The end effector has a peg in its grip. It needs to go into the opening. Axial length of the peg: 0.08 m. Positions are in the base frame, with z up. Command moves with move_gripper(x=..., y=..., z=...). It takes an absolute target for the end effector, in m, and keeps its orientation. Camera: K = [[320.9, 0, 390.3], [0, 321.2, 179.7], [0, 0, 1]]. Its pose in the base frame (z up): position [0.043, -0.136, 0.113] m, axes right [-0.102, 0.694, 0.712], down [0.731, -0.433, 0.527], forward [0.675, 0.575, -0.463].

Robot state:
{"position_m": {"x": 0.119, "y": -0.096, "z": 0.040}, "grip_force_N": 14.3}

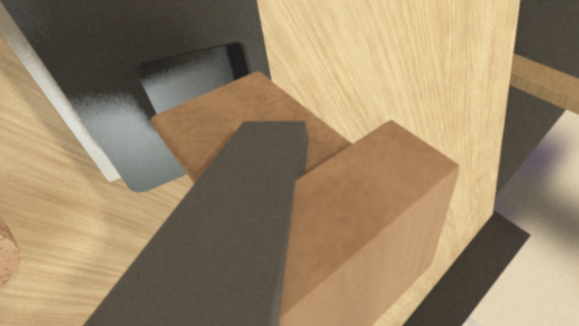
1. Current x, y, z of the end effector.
{"x": 0.119, "y": -0.096, "z": 0.040}
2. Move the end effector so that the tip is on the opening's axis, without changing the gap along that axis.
move_gripper(x=0.119, y=-0.091, z=0.040)
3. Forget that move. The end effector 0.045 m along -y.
move_gripper(x=0.119, y=-0.141, z=0.040)
